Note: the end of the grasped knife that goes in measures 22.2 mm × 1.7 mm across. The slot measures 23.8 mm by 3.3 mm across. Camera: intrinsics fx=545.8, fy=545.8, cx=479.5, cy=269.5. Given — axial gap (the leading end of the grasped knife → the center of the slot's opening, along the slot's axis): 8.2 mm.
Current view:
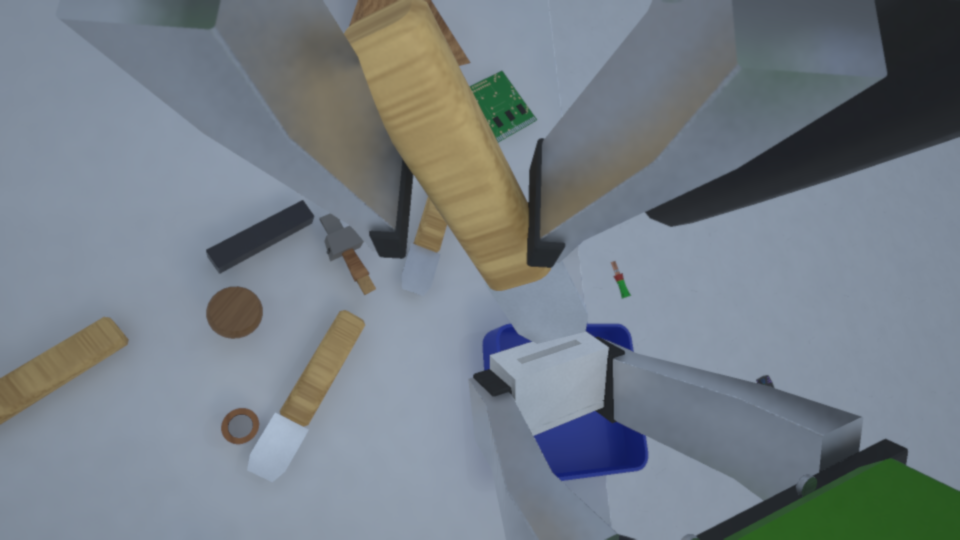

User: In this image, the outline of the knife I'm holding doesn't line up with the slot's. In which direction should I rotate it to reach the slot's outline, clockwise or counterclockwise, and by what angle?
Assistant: Counterclockwise, 34°.

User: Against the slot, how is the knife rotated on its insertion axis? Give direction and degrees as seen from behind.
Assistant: Clockwise 34°

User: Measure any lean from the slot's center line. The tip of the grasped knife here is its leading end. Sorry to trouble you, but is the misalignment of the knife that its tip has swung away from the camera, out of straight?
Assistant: Yes

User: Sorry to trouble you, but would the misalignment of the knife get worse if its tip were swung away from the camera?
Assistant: Yes

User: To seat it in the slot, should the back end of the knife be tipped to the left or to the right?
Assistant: right

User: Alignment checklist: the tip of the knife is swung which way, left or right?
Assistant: right

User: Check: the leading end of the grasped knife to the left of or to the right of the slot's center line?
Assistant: Right

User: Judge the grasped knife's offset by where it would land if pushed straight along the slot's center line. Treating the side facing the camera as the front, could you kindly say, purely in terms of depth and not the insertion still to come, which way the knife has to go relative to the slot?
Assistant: Toward the back

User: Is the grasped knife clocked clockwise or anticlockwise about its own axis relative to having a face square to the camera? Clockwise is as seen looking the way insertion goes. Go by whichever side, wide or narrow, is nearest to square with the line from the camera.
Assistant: Clockwise

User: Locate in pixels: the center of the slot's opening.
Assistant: (549, 351)

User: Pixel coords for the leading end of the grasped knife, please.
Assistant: (560, 336)

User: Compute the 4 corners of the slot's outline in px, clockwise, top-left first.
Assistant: (516, 359), (575, 339), (581, 343), (521, 364)

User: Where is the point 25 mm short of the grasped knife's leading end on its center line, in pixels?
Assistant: (532, 289)

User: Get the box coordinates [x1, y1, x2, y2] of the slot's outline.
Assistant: [516, 339, 581, 364]

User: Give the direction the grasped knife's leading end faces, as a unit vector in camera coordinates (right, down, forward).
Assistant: [0.41, 0.62, 0.66]

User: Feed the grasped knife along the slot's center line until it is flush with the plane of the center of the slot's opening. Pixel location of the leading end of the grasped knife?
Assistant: (559, 359)

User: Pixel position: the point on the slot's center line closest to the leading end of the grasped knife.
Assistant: (550, 329)

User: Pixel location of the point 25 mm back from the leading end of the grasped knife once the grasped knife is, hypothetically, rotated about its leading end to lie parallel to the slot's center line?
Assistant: (564, 263)

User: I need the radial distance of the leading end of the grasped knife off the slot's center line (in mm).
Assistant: 5.3 mm
